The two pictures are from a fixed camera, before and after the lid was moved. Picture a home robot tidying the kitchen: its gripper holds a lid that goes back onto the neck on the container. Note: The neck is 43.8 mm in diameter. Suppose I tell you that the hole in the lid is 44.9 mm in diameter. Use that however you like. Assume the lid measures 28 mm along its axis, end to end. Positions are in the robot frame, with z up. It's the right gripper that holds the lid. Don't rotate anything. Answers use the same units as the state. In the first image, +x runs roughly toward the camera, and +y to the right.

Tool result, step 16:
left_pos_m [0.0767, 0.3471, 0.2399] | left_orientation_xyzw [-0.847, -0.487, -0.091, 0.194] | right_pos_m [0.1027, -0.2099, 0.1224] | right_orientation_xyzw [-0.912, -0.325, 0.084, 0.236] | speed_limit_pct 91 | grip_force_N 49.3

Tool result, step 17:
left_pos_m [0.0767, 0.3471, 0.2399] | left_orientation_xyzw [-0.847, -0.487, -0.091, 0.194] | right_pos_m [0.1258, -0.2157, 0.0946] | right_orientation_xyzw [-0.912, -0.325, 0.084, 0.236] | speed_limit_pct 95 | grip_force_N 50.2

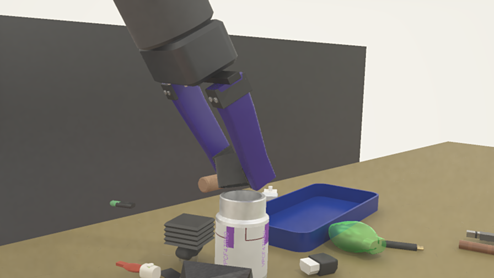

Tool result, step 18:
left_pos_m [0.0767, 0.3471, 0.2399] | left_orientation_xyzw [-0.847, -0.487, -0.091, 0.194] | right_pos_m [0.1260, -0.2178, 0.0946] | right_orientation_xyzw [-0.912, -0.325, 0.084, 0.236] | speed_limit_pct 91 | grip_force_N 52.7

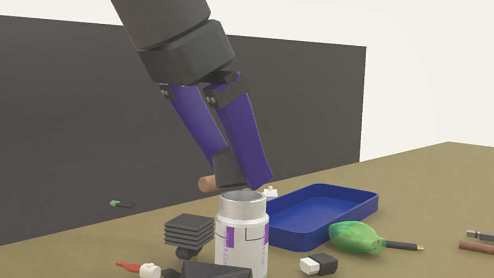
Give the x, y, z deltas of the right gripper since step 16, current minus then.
[0.0233, -0.0079, -0.0278]
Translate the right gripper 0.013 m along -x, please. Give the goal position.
[0.1130, -0.2178, 0.0946]
